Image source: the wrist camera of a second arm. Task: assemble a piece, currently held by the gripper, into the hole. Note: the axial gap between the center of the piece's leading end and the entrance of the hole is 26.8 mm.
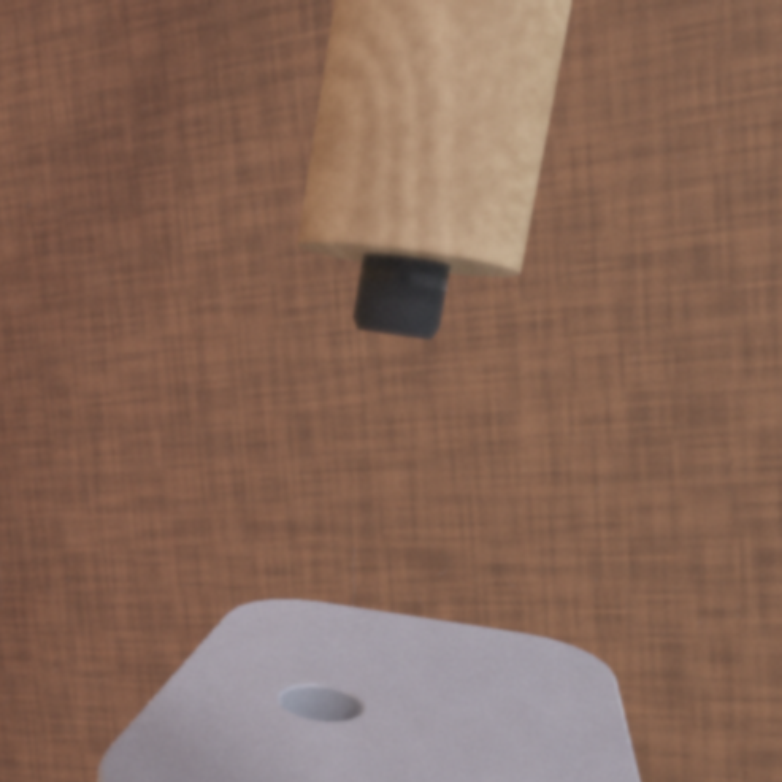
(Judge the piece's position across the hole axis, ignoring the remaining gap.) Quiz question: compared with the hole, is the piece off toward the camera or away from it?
Toward it
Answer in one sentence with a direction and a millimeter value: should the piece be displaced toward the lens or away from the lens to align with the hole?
It should be displaced 2 mm away from the lens.
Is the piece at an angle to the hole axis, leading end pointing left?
Yes
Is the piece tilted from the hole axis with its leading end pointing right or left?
Left
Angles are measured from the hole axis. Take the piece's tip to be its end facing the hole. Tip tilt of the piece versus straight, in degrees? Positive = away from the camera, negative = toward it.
-4.2°
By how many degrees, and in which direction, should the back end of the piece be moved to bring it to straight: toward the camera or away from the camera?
4.2°, toward the camera
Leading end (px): [393, 334]
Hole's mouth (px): [321, 701]
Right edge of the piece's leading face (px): [431, 339]
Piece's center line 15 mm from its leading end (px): [435, 93]
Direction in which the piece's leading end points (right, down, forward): [-0.14, 0.98, 0.15]
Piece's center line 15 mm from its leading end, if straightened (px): [417, 88]
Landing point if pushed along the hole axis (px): [356, 718]
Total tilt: 6.0°
